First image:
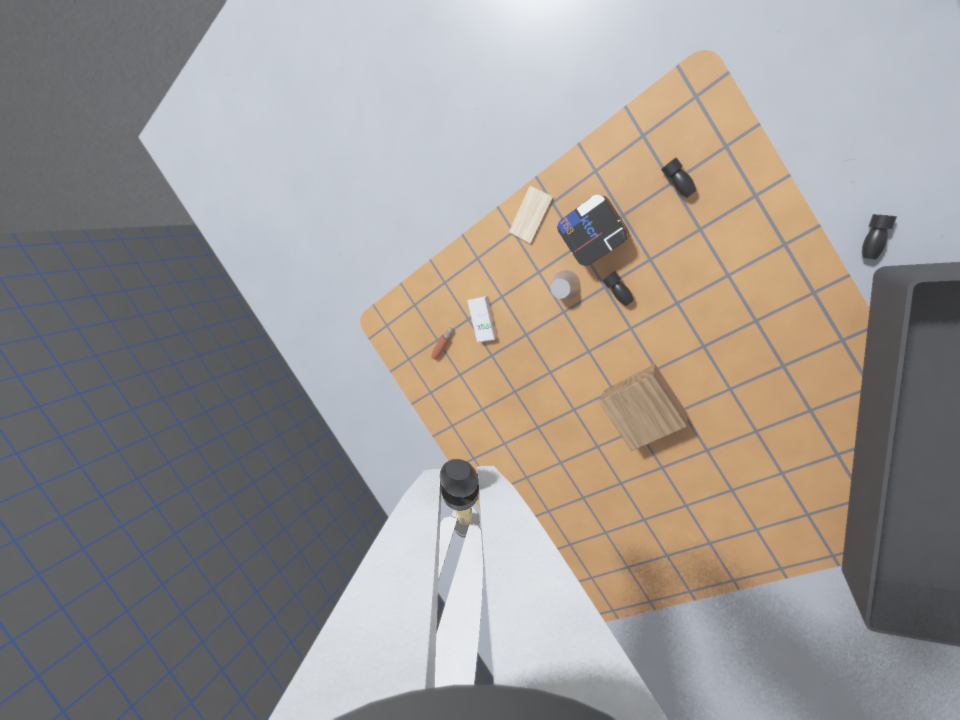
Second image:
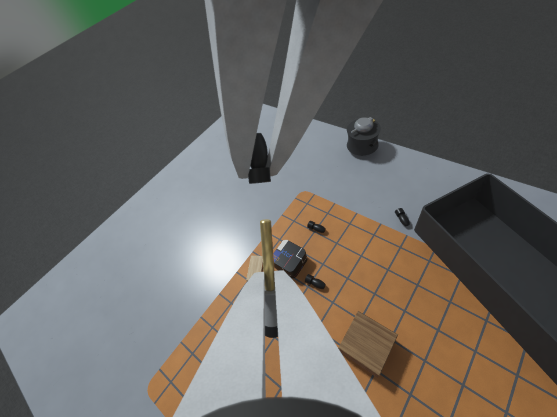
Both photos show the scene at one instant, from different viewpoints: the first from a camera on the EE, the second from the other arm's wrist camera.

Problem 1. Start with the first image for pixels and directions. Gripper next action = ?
Tilt the held attachment's tail end 6° toward the bottom of the picture, pivoting on its leading end. Move the held attachment 0.6 mm right and 3.4 mm toward the bottom of the picture. Then guide it straight on.

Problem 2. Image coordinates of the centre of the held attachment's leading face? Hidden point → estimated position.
(460, 492)

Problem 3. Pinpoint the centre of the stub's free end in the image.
(463, 509)

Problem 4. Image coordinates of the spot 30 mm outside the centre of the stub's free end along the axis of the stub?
(461, 499)

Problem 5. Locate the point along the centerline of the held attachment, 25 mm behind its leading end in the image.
(458, 472)

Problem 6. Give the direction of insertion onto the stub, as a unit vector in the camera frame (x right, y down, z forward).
[-0.01, 0.39, 0.92]

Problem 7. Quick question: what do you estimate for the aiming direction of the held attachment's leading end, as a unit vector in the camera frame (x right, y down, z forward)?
[-0.01, 0.48, 0.88]

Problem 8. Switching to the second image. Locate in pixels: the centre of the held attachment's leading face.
(260, 182)

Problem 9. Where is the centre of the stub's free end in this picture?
(265, 220)

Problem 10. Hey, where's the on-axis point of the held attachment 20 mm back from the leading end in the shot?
(256, 148)

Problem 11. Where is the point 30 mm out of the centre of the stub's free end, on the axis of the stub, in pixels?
(261, 168)

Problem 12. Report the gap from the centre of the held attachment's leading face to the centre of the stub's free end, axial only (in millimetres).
22.0 mm

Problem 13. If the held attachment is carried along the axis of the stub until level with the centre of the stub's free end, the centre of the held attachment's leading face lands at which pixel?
(262, 219)

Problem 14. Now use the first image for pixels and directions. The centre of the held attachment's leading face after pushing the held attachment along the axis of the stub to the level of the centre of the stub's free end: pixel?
(462, 500)

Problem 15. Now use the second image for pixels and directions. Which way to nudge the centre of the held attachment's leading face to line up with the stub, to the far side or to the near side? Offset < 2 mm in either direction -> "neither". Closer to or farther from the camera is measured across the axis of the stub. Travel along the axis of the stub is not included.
near side

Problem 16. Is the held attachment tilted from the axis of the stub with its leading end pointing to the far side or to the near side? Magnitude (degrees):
near side, 5°

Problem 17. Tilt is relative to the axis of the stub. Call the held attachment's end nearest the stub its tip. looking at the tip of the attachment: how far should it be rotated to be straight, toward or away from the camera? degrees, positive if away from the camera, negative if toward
+5°
